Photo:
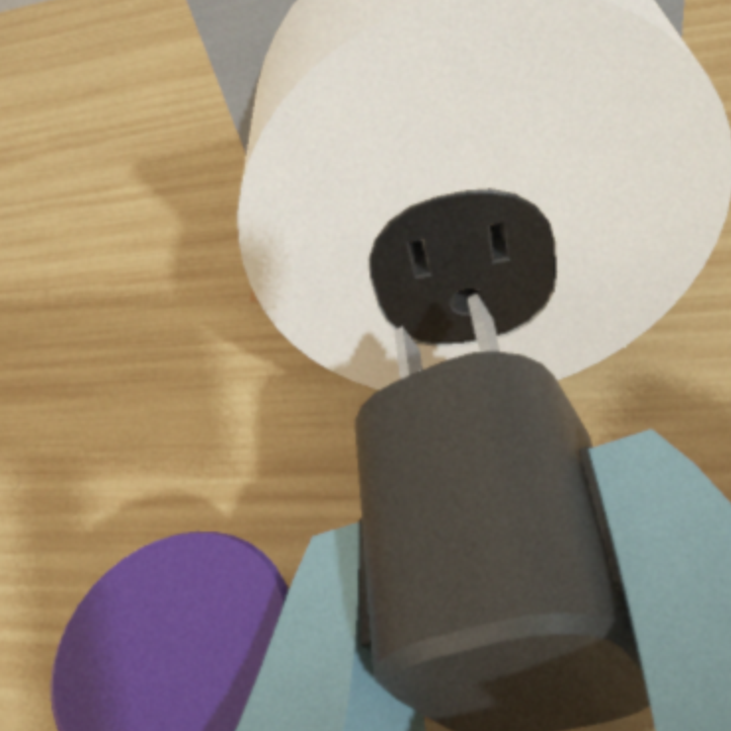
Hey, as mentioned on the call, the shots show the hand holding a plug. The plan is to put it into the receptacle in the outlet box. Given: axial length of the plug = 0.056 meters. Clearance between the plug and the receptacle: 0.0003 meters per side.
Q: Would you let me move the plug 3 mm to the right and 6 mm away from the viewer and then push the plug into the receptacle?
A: No. That move goes the wrong way. Swing the plug's rear end 2° to the left and 3° toward the viewer, pivoting on its tip. Twist it 16° clockwise, as seen from its rear end. Move the plug 3 mm to the right and 6 mm toward the viewer. Then guide it straight in.
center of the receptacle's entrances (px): (463, 275)
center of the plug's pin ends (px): (455, 341)
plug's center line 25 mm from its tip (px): (481, 469)
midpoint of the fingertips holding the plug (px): (487, 511)
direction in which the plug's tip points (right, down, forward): [-0.03, -0.77, 0.64]
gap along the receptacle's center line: 9 mm
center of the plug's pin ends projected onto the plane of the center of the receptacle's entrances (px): (450, 305)
